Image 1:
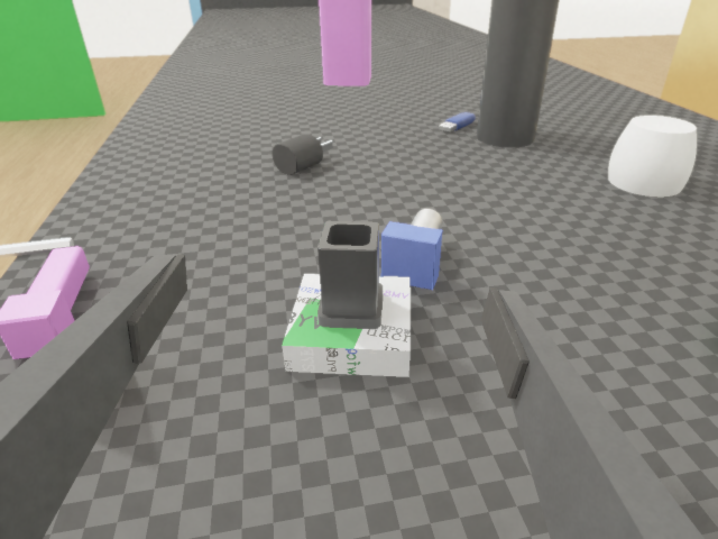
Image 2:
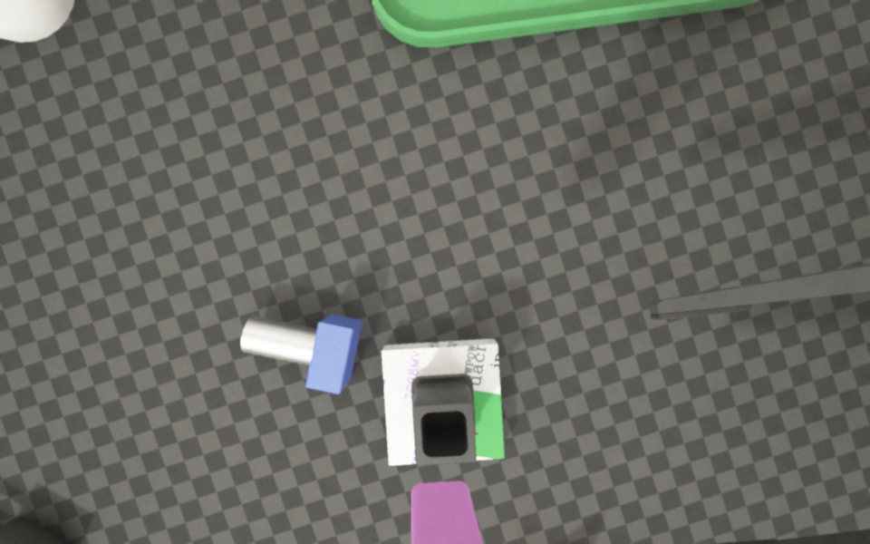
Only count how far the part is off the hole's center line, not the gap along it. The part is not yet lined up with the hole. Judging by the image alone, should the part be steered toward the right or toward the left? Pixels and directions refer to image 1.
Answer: Toward the left

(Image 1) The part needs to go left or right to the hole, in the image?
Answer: Left

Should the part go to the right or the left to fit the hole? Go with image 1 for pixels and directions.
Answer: It should go to the left.

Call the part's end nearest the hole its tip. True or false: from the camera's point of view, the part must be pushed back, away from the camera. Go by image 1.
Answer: False

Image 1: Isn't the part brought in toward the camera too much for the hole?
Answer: No

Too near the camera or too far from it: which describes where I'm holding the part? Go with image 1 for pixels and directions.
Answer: Too far from it.

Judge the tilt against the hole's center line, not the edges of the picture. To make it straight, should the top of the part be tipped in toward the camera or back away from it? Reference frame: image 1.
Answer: It should be tipped 3.0 degrees back away from the camera.

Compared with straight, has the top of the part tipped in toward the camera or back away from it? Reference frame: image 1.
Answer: It has tipped 3.0 degrees in toward the camera.
